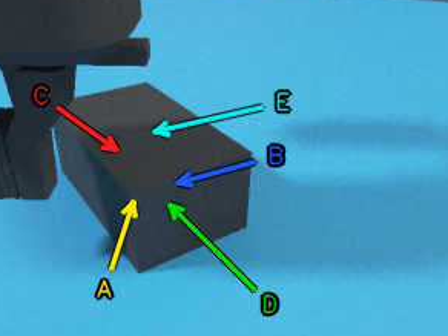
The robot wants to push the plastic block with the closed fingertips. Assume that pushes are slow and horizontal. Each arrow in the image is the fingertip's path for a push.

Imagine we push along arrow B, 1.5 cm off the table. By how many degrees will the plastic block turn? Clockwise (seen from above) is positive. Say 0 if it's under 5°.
30

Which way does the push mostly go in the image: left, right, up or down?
left

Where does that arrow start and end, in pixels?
From (254, 162) to (178, 182)
